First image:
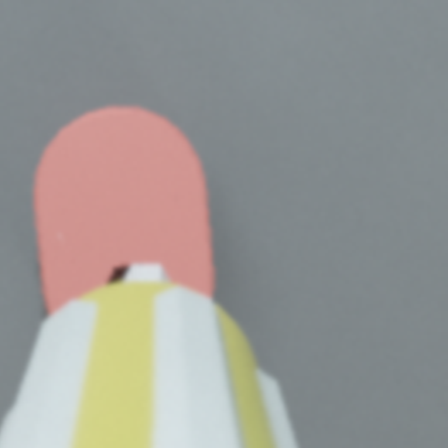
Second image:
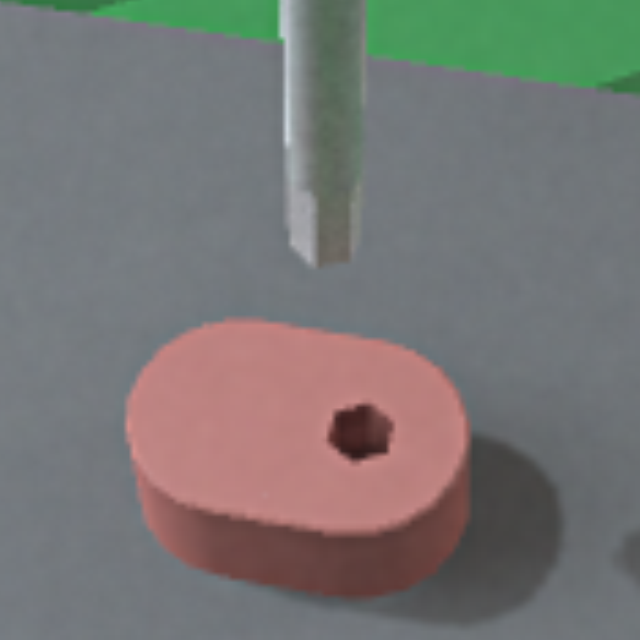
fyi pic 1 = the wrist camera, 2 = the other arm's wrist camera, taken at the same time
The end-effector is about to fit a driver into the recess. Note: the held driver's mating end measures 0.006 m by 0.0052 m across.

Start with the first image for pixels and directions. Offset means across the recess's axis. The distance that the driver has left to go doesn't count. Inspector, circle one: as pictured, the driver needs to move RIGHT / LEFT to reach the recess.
Left
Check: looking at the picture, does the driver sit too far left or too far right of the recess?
Too far right
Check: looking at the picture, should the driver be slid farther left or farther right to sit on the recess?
Farther left
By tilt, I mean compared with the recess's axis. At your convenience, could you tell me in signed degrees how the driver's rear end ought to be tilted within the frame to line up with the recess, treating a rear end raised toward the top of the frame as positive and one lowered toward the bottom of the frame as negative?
+2°
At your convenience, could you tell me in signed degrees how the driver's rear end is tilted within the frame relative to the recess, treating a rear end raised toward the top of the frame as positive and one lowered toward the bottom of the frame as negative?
-2°
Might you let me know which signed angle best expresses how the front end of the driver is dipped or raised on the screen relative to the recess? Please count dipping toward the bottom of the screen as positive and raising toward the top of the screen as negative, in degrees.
-2°
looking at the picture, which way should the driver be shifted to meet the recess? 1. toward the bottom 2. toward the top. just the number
1
